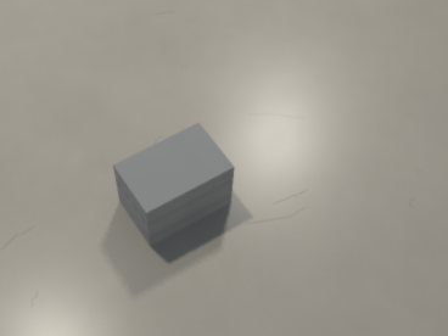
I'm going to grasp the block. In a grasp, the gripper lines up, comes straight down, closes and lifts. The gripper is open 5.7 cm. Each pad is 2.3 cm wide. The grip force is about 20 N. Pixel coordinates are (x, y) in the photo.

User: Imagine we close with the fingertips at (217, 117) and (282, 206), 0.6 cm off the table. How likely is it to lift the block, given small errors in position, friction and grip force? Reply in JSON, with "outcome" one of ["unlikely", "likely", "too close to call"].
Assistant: {"outcome": "unlikely"}
